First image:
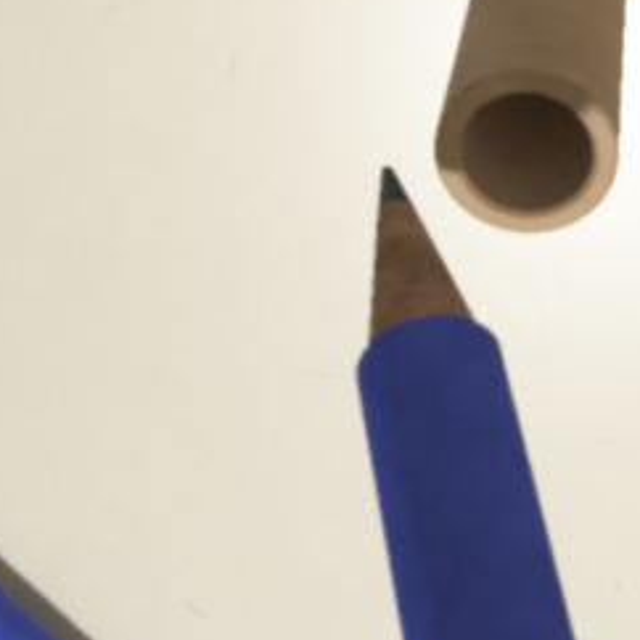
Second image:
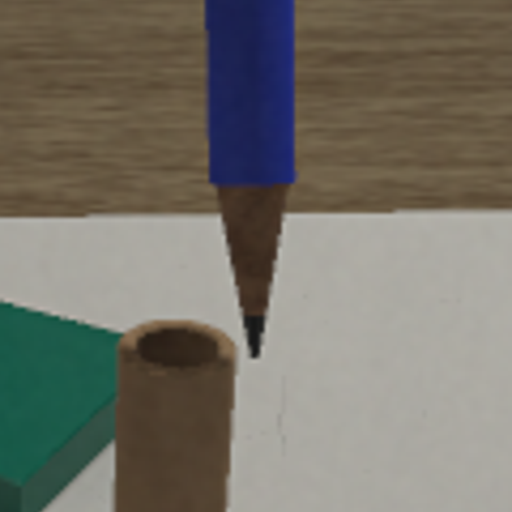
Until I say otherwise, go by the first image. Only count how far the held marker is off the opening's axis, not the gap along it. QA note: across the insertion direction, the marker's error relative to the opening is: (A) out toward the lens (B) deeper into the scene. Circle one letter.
B

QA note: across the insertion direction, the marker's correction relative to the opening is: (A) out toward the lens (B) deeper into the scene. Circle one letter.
A

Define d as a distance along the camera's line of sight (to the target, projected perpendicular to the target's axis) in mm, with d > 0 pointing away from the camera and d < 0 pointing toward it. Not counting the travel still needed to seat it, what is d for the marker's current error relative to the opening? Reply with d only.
3.7

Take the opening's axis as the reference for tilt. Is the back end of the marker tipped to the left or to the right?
right

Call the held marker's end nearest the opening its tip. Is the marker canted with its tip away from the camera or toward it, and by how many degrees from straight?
Tip toward the camera, 11.9°

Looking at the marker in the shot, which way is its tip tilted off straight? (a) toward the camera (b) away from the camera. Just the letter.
a

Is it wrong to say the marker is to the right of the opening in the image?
Yes

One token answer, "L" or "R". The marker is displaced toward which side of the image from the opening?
L
